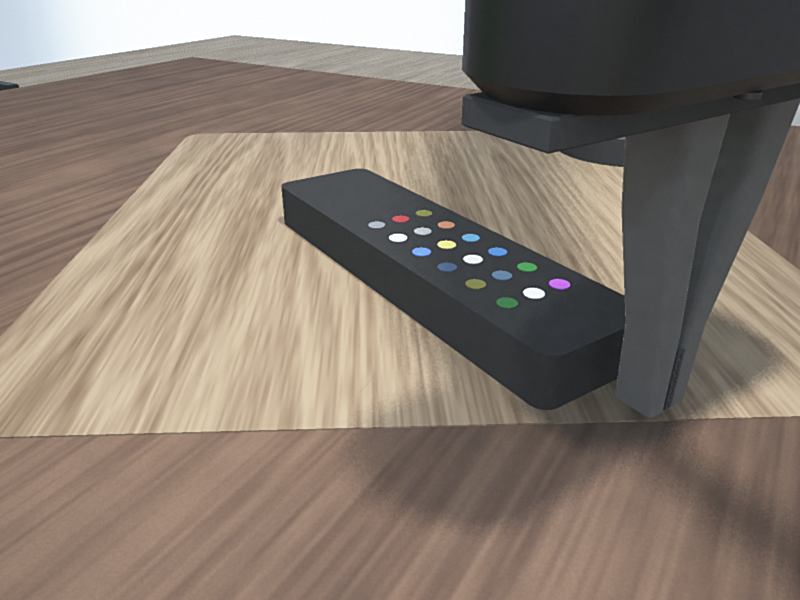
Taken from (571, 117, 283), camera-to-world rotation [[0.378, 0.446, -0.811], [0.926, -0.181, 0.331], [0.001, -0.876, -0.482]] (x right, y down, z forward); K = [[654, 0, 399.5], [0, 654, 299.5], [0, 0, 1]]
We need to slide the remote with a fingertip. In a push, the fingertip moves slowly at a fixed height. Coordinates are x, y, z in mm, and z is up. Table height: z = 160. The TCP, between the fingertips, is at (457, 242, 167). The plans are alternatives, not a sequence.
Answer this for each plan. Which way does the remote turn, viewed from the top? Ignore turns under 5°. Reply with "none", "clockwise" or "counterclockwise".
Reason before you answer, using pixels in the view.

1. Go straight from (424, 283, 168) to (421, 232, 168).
Center of mass: (428, 256)
Path: (676, 315) to (550, 340)
Looking along the push, its line passes 69 mm left of the center of mass.
Pushing on the left turns it clockwise.
Answer: clockwise

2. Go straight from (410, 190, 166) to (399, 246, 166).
Center of mass: (428, 256)
Path: (419, 355) to (547, 307)
Looking along the push, its line passes 52 mm right of the center of mass.
Pushing on the right turns it counterclockwise.
Answer: counterclockwise
